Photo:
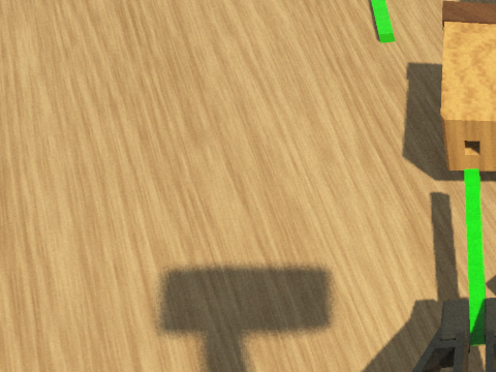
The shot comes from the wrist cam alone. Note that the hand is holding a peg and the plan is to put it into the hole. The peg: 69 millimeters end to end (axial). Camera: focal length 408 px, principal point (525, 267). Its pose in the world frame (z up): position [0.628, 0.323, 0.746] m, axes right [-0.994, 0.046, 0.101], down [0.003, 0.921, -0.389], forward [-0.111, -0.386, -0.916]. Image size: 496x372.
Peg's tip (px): (472, 173)
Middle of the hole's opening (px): (472, 148)
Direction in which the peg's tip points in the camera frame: [-0.07, -0.97, 0.24]
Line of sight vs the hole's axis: 51°
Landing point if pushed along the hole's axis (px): (472, 145)
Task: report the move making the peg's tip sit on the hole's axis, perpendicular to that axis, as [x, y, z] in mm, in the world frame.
[0.0, 0.0, -1.5]
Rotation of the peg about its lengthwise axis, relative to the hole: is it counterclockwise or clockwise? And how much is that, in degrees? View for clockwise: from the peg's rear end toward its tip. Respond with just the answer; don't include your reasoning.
6° counterclockwise
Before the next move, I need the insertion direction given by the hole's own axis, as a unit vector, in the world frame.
[0.00, -1.00, 0.00]
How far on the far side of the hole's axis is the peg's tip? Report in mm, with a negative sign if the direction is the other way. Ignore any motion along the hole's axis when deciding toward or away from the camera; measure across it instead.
-2
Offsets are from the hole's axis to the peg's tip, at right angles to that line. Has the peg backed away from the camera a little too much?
No
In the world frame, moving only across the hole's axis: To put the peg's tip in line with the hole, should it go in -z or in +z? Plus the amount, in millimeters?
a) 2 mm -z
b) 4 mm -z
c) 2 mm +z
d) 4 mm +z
a
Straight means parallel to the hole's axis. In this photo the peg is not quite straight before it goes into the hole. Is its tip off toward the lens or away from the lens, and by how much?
Toward the lens, 9°
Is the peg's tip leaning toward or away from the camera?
It's leaning toward the camera.
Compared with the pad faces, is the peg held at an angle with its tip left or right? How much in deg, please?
0°
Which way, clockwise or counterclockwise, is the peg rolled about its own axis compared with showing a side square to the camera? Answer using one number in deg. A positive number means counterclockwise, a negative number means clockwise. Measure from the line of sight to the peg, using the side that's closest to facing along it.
5
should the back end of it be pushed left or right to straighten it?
left
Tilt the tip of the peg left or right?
Right
